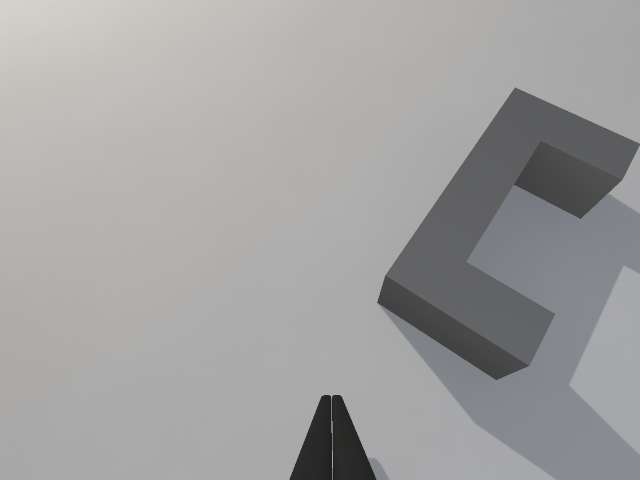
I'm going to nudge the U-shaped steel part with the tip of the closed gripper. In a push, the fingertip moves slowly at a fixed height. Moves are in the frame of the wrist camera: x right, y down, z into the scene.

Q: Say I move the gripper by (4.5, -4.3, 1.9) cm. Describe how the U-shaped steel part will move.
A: It slides along with almost no turn.

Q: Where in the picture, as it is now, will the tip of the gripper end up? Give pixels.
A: (454, 261)
